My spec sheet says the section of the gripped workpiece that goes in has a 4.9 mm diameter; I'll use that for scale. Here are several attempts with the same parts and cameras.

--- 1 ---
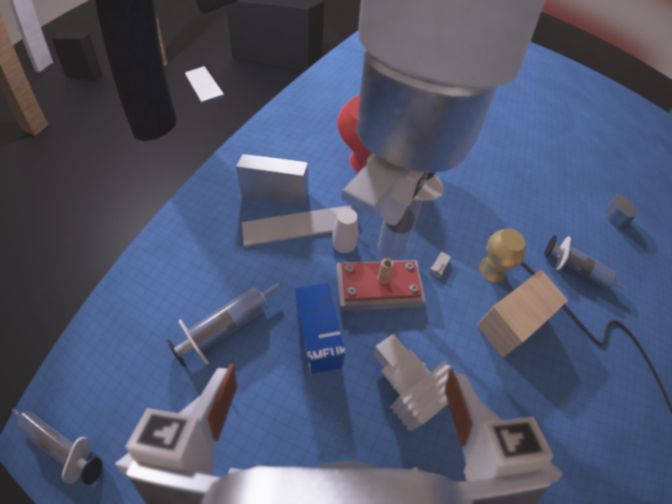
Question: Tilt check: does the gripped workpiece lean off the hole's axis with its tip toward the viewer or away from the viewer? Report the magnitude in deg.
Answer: 0.0°
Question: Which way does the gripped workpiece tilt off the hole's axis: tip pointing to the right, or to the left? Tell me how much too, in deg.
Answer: 0.0°
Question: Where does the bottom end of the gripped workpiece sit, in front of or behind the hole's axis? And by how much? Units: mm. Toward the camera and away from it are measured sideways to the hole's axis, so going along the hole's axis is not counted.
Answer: 0.0 mm
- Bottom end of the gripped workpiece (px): [387, 262]
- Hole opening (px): [387, 263]

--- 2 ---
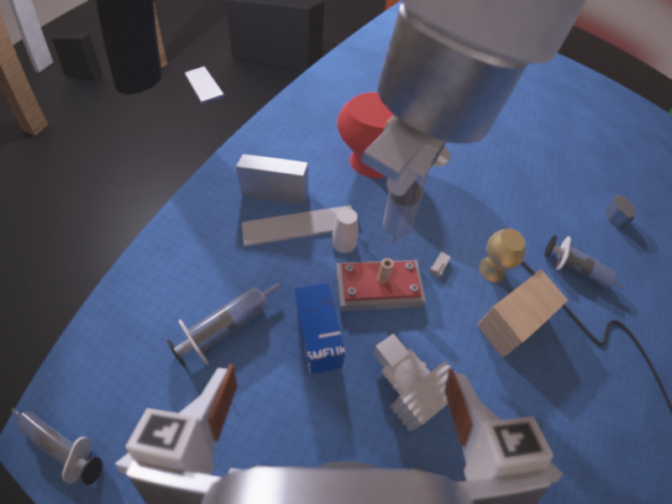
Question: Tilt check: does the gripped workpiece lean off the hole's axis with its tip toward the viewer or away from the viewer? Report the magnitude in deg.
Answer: Toward, 1.2°
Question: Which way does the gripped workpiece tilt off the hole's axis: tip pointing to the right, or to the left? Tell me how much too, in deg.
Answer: Right, 1.3°
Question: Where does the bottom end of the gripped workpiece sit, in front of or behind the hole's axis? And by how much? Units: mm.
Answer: Behind, 4.2 mm
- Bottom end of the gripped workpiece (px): [393, 243]
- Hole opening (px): [387, 263]

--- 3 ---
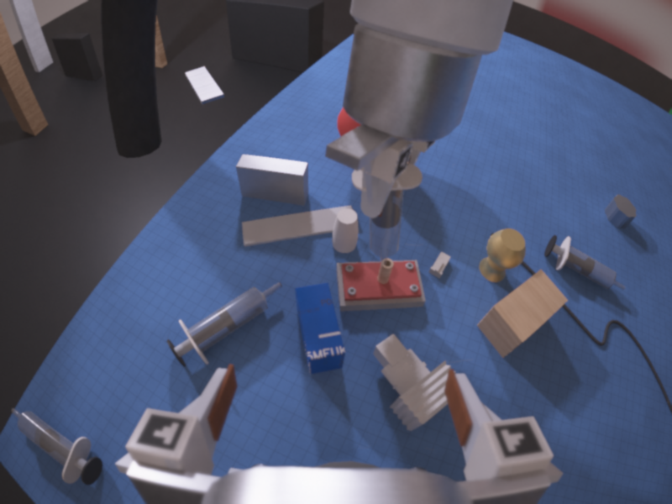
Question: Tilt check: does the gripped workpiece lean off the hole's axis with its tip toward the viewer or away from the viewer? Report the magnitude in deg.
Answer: Toward, 1.5°
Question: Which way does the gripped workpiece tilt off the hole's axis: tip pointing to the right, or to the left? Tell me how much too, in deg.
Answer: Right, 7.4°
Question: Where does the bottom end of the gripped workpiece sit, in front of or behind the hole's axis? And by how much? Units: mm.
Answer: In front, 3.2 mm
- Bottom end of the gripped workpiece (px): [383, 262]
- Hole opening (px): [387, 263]

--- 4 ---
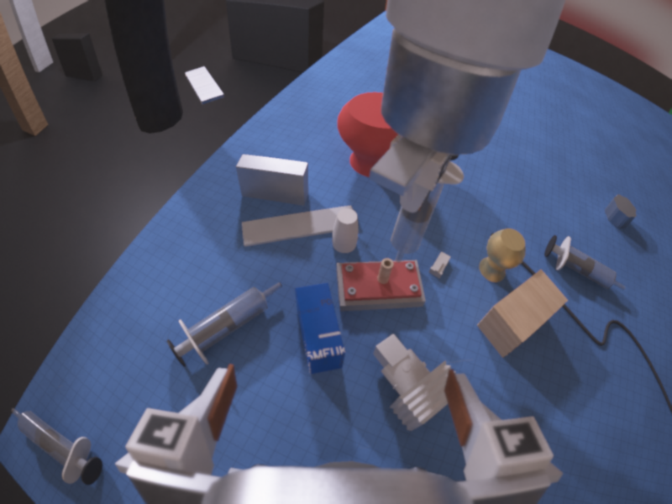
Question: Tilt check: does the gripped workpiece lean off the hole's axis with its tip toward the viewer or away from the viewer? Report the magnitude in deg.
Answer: Toward, 7.2°
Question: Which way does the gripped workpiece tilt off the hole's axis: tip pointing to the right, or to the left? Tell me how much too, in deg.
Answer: Left, 1.7°
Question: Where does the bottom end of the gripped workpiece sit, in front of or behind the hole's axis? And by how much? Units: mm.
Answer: In front, 1.6 mm
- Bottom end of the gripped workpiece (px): [398, 260]
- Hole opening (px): [387, 263]

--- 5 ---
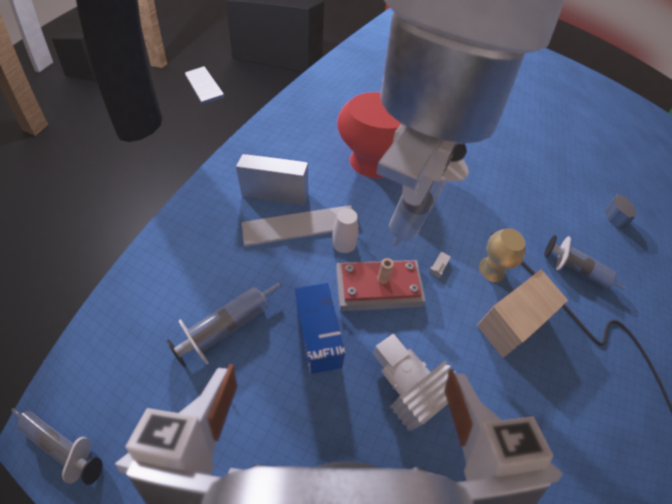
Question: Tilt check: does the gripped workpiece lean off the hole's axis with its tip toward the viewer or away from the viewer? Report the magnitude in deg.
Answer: Away, 1.9°
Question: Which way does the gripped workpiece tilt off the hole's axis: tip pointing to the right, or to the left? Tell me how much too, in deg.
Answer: Left, 6.3°
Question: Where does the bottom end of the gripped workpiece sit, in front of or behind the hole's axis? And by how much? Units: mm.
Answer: Behind, 5.4 mm
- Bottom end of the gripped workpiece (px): [395, 243]
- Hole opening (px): [387, 263]

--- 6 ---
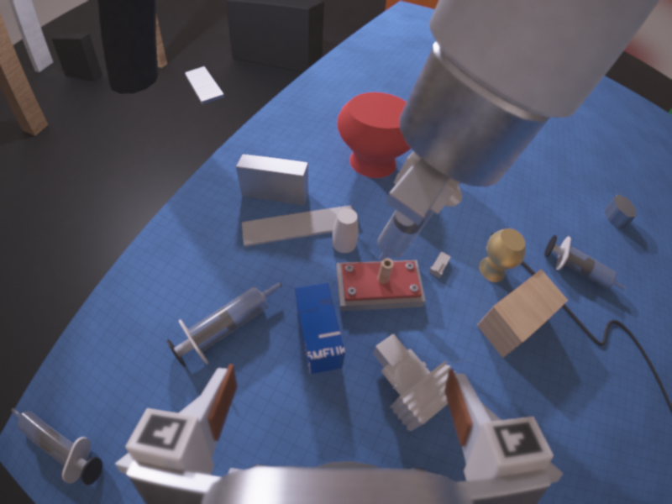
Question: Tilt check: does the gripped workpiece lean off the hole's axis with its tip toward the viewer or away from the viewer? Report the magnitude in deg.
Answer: Away, 0.7°
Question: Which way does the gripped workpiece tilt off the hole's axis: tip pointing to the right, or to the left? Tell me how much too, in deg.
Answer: Left, 11.3°
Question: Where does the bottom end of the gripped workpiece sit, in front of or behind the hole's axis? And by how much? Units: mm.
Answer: In front, 2.5 mm
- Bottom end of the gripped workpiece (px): [382, 258]
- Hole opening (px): [387, 263]

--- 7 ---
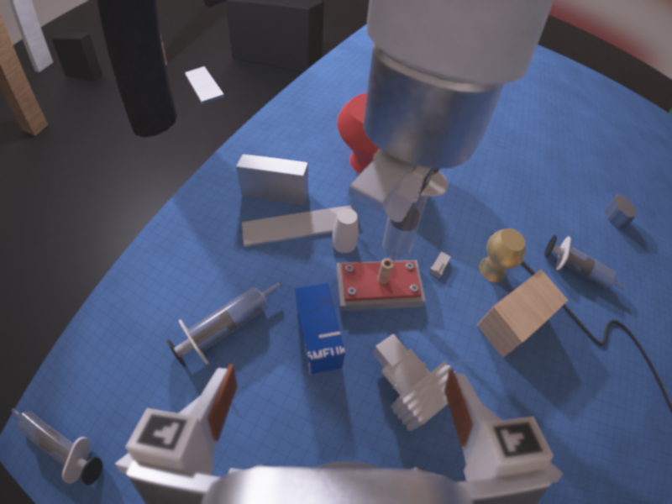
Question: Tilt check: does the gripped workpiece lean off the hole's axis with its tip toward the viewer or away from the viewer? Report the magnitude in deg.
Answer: Toward, 0.9°
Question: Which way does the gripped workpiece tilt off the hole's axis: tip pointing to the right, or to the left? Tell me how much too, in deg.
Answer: Right, 0.9°
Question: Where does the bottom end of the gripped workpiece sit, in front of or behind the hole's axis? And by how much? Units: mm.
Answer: 0.0 mm
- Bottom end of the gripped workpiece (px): [392, 262]
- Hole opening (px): [387, 263]
